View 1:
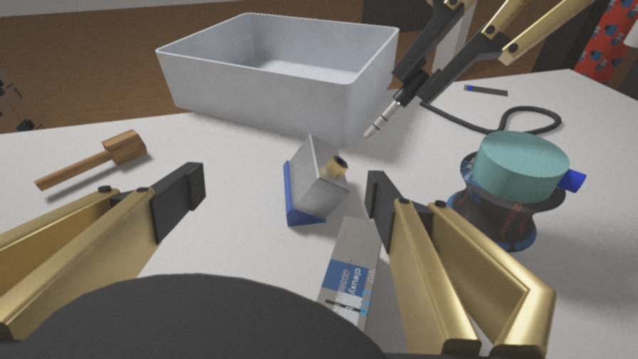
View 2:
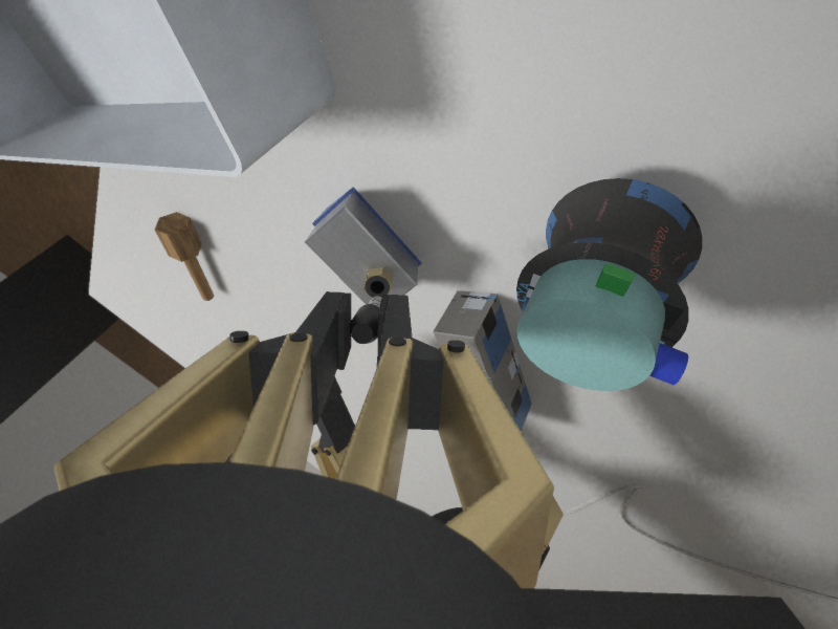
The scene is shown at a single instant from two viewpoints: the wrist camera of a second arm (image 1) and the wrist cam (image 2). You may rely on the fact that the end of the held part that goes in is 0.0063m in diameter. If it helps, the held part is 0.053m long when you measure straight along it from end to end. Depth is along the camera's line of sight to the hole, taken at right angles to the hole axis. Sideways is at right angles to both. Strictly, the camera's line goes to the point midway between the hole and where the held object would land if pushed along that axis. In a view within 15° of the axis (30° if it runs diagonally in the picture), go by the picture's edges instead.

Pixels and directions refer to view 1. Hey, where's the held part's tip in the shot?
(366, 137)

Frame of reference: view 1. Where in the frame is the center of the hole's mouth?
(340, 161)

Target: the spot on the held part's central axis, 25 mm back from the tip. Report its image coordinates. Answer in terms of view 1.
(392, 108)

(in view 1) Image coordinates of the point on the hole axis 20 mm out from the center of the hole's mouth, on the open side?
(358, 140)

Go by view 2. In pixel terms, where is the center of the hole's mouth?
(377, 287)

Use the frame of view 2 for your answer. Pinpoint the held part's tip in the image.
(377, 302)

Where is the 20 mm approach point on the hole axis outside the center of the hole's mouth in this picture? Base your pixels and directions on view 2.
(373, 304)

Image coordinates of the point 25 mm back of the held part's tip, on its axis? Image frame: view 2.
(371, 315)

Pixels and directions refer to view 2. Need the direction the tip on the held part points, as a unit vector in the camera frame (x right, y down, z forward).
[0.01, -0.22, 0.98]

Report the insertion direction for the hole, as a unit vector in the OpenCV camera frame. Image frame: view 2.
[0.00, -0.45, 0.89]

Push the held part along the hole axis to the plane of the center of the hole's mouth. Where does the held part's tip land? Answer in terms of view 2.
(381, 281)

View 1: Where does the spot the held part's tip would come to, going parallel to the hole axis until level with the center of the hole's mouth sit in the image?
(344, 163)

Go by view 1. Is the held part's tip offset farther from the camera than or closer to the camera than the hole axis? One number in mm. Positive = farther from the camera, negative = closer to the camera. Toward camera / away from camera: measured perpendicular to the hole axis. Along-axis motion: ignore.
3

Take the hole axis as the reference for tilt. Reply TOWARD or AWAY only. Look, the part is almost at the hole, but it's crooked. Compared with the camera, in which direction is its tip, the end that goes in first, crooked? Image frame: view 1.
TOWARD

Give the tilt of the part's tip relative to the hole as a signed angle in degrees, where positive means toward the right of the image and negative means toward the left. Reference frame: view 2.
+3°

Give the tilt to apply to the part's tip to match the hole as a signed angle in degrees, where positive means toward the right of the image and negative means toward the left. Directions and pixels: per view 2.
-3°
